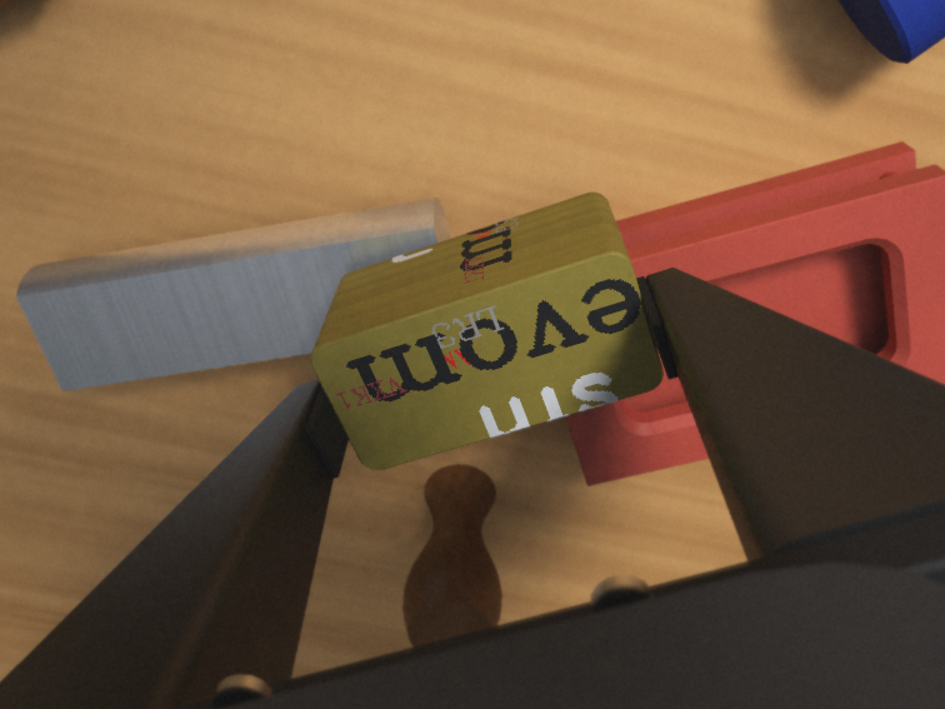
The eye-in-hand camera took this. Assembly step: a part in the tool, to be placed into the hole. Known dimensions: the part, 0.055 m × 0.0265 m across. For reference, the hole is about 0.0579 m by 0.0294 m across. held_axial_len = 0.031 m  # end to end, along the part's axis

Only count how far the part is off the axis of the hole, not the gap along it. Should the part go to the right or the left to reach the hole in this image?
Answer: The right
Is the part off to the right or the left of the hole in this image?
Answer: The left
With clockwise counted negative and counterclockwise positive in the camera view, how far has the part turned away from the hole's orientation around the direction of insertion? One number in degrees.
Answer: +2°
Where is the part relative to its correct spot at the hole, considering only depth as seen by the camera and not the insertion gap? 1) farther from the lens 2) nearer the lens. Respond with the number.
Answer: 2
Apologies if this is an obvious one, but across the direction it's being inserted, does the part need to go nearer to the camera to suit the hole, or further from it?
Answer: further
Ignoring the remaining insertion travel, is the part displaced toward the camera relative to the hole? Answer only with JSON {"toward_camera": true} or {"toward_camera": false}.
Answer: {"toward_camera": true}
